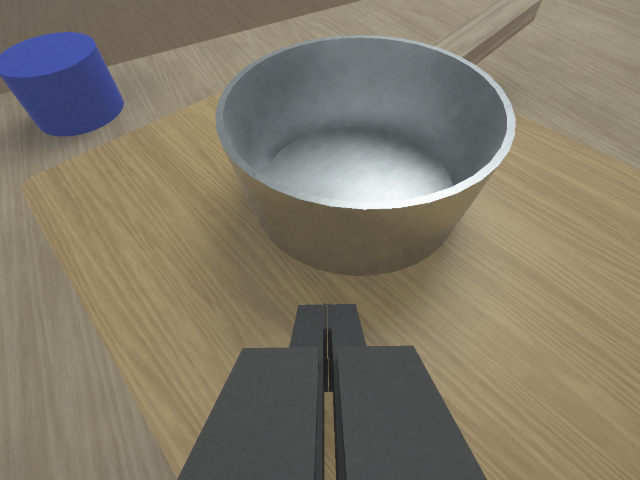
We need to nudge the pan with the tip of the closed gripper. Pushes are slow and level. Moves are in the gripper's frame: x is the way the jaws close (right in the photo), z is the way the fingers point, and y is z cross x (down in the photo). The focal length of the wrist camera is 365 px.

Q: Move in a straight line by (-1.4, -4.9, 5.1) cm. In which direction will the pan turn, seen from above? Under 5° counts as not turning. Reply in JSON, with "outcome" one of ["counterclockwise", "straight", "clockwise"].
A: {"outcome": "clockwise"}

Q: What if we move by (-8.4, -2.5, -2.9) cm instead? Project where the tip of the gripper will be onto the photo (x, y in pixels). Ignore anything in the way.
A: (46, 294)

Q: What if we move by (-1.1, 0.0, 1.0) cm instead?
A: (299, 321)

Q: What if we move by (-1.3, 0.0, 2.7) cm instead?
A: (298, 308)

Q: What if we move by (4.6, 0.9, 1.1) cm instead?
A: (437, 340)

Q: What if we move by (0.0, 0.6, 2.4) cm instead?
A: (327, 322)
